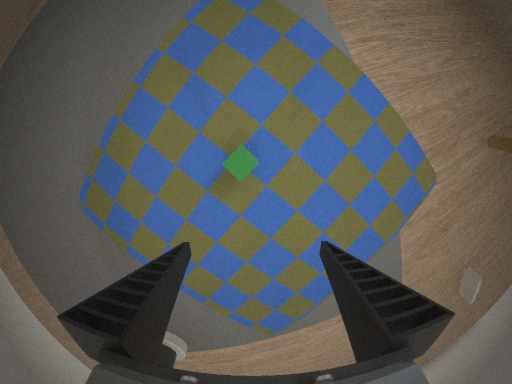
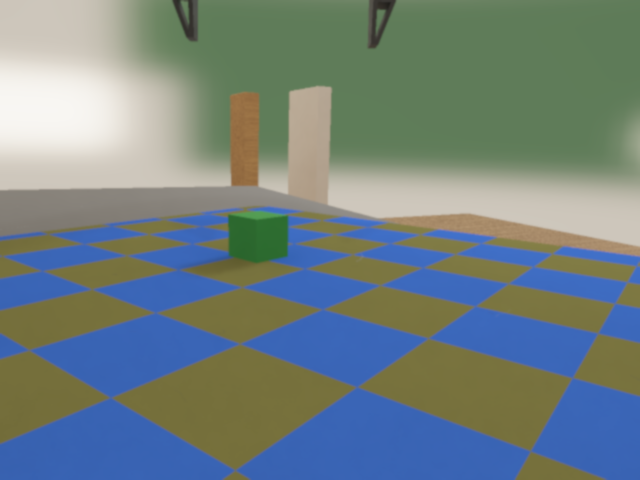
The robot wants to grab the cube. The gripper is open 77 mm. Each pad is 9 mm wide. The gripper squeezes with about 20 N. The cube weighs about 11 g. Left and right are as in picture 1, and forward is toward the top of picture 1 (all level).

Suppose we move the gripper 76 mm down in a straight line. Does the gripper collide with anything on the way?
No.
